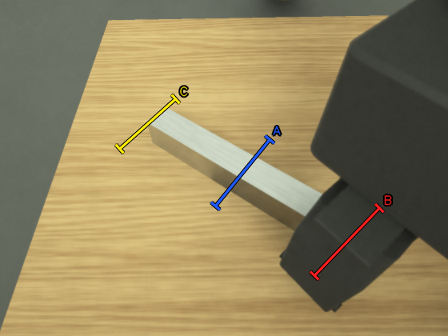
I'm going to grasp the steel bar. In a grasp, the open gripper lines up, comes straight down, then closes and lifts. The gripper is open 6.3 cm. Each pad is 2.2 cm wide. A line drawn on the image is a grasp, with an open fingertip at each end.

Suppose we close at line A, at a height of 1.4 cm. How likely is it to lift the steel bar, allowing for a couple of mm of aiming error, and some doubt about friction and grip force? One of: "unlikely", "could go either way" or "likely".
likely
